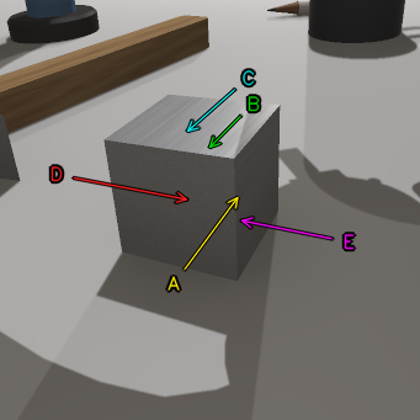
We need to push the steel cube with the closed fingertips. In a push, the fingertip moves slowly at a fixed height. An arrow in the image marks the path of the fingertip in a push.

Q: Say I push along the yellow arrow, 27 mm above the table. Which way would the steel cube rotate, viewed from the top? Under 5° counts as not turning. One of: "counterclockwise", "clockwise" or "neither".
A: counterclockwise
